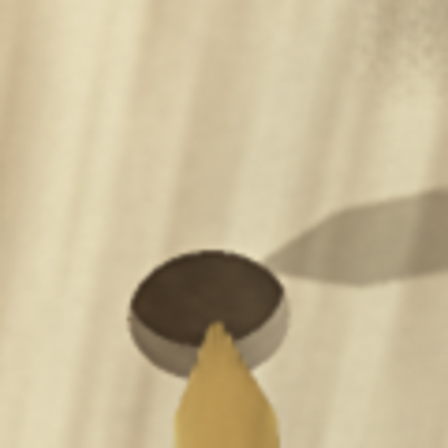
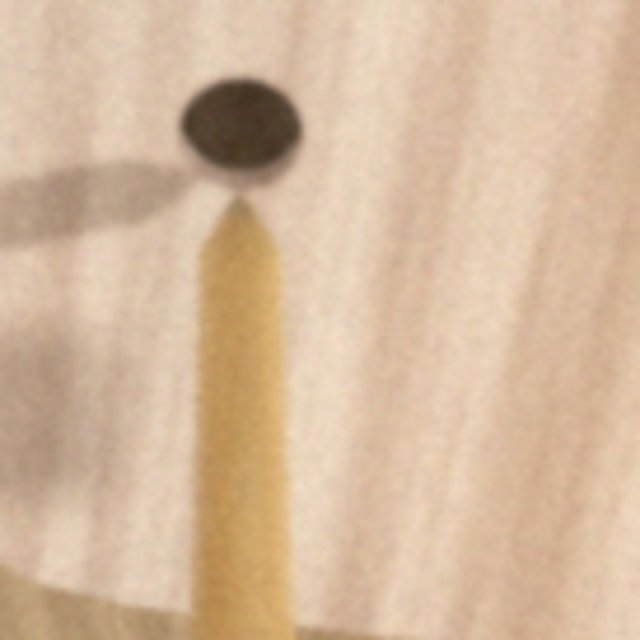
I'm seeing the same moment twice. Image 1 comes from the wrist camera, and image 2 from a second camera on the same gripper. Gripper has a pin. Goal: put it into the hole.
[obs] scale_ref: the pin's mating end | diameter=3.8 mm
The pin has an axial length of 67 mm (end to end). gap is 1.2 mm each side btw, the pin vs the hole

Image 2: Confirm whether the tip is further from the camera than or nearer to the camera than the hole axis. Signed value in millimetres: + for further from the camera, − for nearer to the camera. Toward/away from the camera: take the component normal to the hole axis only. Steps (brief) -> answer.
Image 2: tip at [239, 199], hole at [240, 134]
Image 1: tip at [216, 328], hole at [209, 316]
Let g be the gap along the axis, d the offset away from image 2's camera, and s the offset to the right in image 2
s ≈ 0.1 mm
In image 2 it looks 3.1 mm out along the axis: 0.45 g + 0.9 d = 3.1
In image 1 it looks 0.5 mm out along the axis: 0.62 g - 0.78 d - 0.11 s = 0.5
Solving: g = 3.2 mm, d = 1.9 mm
Answer: 1.9
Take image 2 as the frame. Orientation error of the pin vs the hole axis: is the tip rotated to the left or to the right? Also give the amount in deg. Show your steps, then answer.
Tip at [239, 199]
30 mm back along its center line: [242, 583]
If it were straight, that would be at [226, 577]
The difference has a component of 15.6 px to the right
At about 26.78 px/mm, that's 15.6 / 26.78 = 0.6 mm
Its back end leans asin(0.6 / 30) = 1° that way, so its tip points to the left
Answer: left, 1°
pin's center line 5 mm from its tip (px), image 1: [224, 415]
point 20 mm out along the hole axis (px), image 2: [233, 350]
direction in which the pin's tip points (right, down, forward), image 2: [0.00, -0.54, 0.84]
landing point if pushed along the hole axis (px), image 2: [240, 169]
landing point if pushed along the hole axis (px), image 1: [210, 276]
